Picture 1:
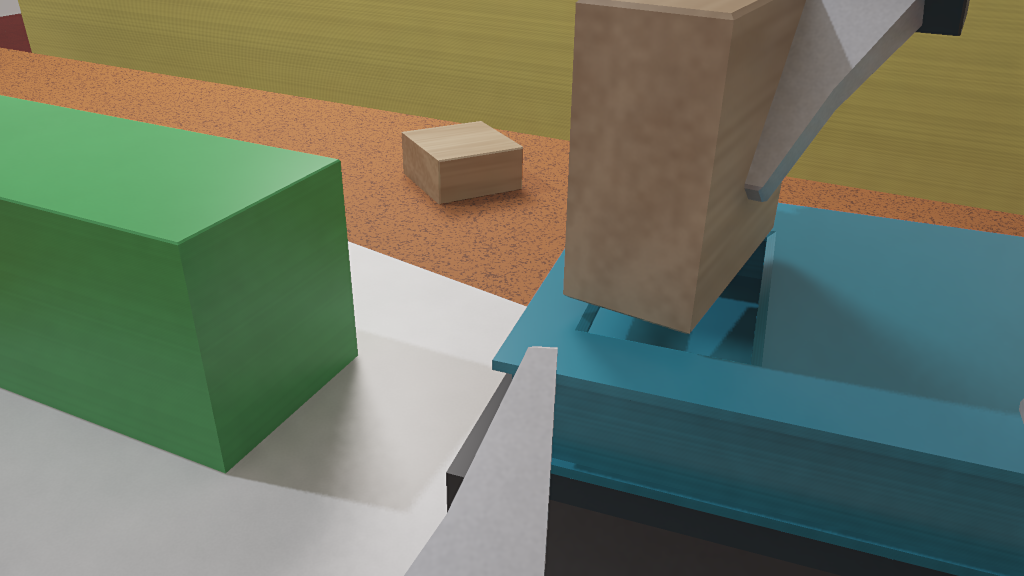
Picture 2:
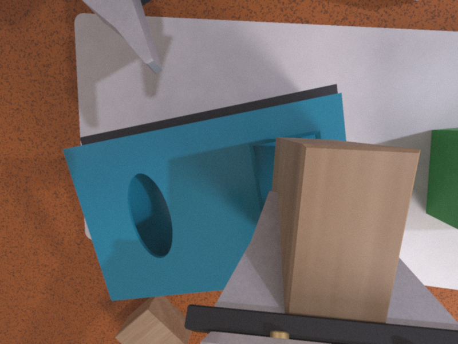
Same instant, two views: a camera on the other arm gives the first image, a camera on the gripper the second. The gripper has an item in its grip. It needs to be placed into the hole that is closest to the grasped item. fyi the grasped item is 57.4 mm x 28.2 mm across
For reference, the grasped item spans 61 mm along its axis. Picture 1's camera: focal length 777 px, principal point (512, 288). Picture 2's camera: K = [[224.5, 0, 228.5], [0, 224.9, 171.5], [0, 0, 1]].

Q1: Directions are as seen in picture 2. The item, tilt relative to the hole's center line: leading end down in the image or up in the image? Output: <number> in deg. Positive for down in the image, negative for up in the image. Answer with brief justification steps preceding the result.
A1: Leading end at (298, 192)
50 mm back along its center line: (331, 235)
If it were straight, that would be at (330, 238)
The difference has a component of 2.6 px up in the image
At about 2.94 px/mm, that's 2.6 / 2.94 = 0.9 mm
Its tail end leans asin(0.9 / 50) = 1° that way, so its leading end points down in the image
Answer: 1
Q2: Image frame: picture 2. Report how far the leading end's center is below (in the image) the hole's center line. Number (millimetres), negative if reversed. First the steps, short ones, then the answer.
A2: Leading end at (298, 192), hole at (292, 196)
Gap along the axis ≈ 4.4 mm
Pushed straight in, it lands at (296, 190)
Its miss has a component of 5.9 px up in the image
Scale that way ≈ 1.74 px/mm
Offset = 5.9 / 1.74 = 3.4 mm
Answer: -3.4
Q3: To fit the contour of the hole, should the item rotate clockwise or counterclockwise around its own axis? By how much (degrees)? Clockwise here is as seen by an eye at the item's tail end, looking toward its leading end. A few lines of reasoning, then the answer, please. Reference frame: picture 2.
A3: Across its leading end, its midline runs from (273, 191) to (323, 194)
Matched to the hole, that would run from (273, 196) to (323, 188)
So it's rolled about 13° clockwise
Answer: 13 degrees counterclockwise
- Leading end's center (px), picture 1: (676, 261)
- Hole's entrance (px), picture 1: (687, 274)
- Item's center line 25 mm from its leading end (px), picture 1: (689, 158)
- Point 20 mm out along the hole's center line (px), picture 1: (699, 195)
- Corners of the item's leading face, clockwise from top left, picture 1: (568, 297), (668, 207), (768, 231), (686, 333)
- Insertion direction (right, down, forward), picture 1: [-0.02, 0.87, 0.49]
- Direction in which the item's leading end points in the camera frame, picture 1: [0.00, 0.87, 0.50]
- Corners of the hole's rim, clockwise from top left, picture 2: (252, 146), (316, 134), (329, 244), (270, 250)
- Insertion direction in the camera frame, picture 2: [0.10, -0.20, 0.98]
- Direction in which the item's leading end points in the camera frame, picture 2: [0.09, -0.18, 0.98]
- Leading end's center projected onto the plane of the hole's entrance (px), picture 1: (674, 278)
